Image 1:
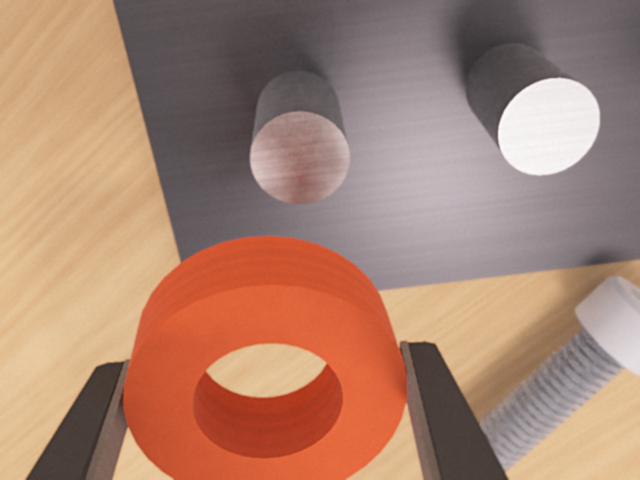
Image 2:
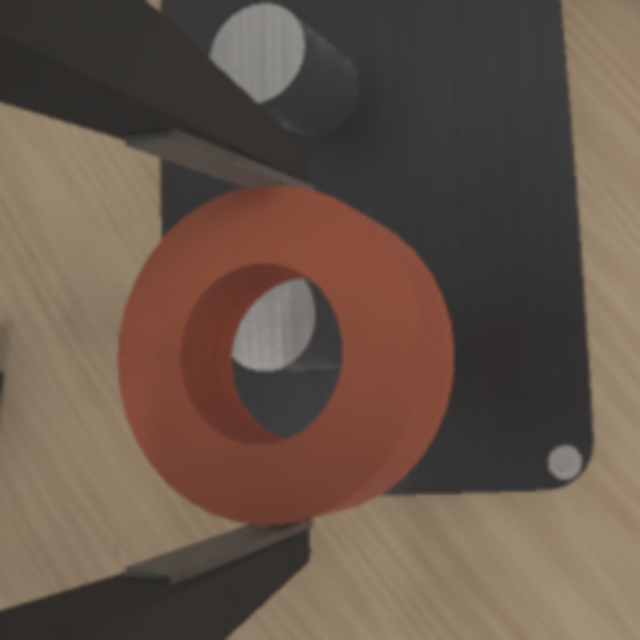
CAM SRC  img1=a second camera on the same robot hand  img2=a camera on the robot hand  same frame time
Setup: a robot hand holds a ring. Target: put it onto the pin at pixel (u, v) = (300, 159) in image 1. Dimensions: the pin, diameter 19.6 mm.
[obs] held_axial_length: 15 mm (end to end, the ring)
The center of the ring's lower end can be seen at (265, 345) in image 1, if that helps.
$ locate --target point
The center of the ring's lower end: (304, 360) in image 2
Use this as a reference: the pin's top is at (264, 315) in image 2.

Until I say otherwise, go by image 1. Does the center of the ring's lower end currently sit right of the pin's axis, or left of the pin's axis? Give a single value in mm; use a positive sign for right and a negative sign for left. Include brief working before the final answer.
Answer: Leading end at (265, 345), pin at (300, 159)
Gap along the axis ≈ 30.8 mm
Pushed straight on, it lands at (270, 255)
Its miss has a component of 27.8 px left
Scale that way ≈ 4.89 px/mm
Offset = 27.8 / 4.89 = 5.7 mm
Answer: -5.7
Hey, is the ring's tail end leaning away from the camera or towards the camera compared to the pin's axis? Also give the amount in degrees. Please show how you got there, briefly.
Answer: Leading end at (265, 345)
10 mm back along its center line: (267, 384)
If it were straight, that would be at (263, 385)
The difference has a component of 0.4 px towards the camera
At about 4.82 px/mm, that's 0.4 / 4.82 = 0.1 mm
Its tail end leans asin(0.1 / 10) = 1° that way, so its leading end points away from the camera
Answer: Towards, 1 degree
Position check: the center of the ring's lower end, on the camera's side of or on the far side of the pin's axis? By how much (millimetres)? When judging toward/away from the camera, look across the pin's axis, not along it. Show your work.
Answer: Image 1: leading end at (265, 345), pin at (300, 159)
Image 2: leading end at (304, 360), pin at (264, 315)
Let g be the gap along the axis, d the offset away from image 1's camera, and s the offset to the right in image 1
s ≈ -5.7 mm
In image 1 it looks 31.7 mm out along the axis: 0.38 g + 0.92 d + 0.05 s = 31.7
In image 2 it looks -6.1 mm out along the axis: 0.44 g - 0.9 d = -6.1
Solving: g = 31.0 mm, d = 21.9 mm
Answer: Far side, 21.9 mm
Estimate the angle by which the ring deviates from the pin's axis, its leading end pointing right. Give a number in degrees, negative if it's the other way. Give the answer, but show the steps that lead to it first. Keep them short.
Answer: Leading end at (265, 345)
10 mm back along its center line: (267, 384)
If it were straight, that would be at (263, 385)
The difference has a component of 3.9 px right
At about 6.29 px/mm, that's 3.9 / 6.29 = 0.6 mm
Its tail end leans asin(0.6 / 10) = 3° that way, so its leading end points left
Answer: -3
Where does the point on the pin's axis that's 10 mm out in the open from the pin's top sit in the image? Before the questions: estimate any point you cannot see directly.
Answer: (300, 180)
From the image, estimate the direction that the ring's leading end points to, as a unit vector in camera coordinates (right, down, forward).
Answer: [-0.10, -0.48, 0.87]
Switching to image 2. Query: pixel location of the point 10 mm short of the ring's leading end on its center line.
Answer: (273, 355)
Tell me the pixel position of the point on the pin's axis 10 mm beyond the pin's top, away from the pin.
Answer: (238, 313)
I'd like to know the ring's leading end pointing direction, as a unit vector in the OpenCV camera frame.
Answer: [0.24, 0.06, 0.97]
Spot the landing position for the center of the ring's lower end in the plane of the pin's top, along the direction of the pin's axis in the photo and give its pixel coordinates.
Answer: (377, 359)
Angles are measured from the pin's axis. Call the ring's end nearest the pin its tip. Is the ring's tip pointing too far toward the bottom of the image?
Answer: Yes
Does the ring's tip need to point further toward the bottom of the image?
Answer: No
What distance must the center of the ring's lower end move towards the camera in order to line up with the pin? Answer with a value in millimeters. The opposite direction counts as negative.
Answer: -21.7
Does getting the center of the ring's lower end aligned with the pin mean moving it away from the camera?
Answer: Yes
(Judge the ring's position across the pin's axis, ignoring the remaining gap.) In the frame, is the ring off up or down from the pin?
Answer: down
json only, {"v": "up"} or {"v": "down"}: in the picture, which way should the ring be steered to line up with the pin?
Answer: {"v": "up"}
